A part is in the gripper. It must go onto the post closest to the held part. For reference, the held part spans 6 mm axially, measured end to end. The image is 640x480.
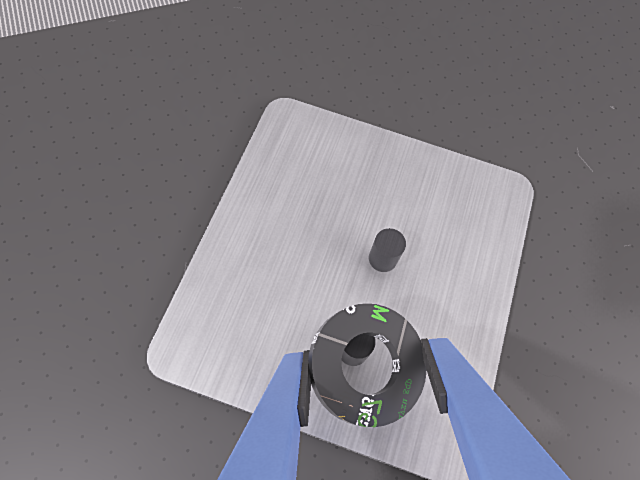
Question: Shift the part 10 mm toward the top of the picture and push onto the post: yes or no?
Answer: No. Tilt the part's back end 10° to the left and 6° toward the top of the picture, pivoting on its lower end. Then make that move, and slide it straight on.
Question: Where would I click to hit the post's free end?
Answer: (358, 341)
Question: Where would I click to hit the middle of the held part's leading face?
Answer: (364, 364)
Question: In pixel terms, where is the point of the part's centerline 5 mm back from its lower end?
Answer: (369, 363)
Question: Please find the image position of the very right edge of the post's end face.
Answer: (375, 341)
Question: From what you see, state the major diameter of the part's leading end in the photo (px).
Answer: 120
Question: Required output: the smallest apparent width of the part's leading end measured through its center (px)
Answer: 110
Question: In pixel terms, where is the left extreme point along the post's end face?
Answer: (341, 341)
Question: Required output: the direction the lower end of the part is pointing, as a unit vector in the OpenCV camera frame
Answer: [-0.24, 0.27, 0.93]
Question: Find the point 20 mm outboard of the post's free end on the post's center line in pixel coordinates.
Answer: (366, 328)
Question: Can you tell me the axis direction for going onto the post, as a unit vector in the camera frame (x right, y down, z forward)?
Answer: [-0.07, 0.37, 0.93]
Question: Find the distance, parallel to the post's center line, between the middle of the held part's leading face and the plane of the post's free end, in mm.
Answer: Can't tell exactly when looking along the axis: about 8 to 27 mm. A side view would help.
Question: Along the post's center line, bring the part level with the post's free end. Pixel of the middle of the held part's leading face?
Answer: (359, 370)
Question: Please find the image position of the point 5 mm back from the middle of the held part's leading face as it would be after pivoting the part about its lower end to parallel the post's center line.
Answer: (366, 361)
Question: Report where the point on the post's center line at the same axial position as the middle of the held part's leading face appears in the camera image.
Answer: (363, 332)
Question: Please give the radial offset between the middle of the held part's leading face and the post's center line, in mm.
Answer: 10
